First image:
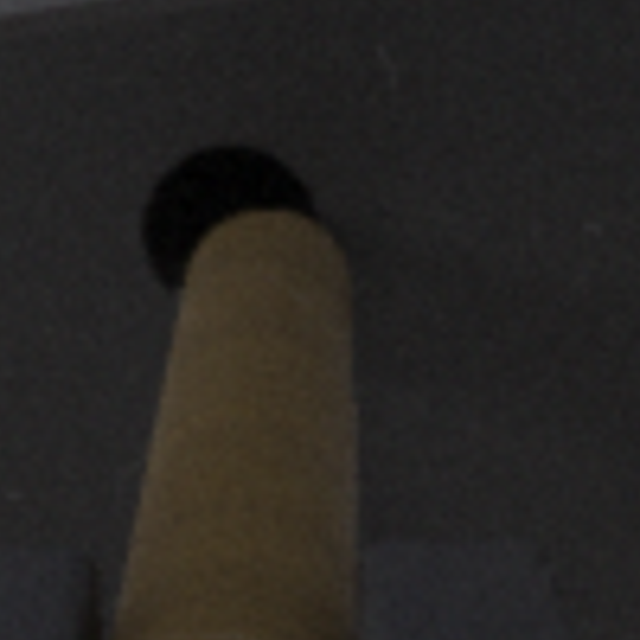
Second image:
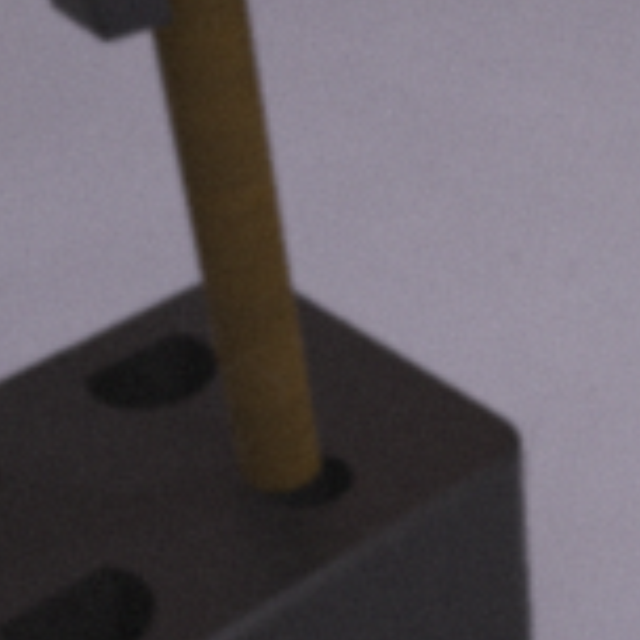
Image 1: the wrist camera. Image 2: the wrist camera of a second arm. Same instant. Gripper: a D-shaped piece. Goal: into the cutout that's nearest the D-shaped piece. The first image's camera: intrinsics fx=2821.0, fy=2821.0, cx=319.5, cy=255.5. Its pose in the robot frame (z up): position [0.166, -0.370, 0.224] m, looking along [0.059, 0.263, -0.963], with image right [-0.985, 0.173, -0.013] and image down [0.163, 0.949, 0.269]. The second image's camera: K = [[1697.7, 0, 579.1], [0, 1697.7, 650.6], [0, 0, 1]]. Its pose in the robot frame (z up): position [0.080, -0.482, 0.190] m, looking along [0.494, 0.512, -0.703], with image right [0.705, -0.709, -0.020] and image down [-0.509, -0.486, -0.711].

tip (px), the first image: (268, 290)
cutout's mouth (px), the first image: (230, 232)
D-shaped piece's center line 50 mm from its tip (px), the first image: (244, 548)
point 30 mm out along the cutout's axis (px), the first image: (207, 369)
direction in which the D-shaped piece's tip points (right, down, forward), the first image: [0.01, -0.25, 0.97]
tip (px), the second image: (280, 465)
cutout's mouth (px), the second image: (310, 480)
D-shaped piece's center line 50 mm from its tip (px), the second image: (221, 138)
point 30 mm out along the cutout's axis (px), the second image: (279, 295)
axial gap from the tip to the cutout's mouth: 1.6 mm
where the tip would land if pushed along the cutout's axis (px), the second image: (281, 474)
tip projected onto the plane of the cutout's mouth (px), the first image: (269, 284)

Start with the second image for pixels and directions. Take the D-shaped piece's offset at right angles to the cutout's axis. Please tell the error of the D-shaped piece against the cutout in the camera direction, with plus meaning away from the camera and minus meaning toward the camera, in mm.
+2.4 mm

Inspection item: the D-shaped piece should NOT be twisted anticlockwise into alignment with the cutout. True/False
False

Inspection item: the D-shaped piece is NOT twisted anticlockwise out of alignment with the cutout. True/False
True

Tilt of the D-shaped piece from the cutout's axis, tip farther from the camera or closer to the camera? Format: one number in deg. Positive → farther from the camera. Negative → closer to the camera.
1

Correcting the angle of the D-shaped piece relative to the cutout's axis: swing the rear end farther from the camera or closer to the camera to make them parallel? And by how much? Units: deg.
farther, 1°

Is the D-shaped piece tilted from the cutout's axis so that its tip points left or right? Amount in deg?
0°

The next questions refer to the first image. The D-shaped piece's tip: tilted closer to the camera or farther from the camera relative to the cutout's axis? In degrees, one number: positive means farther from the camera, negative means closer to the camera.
1
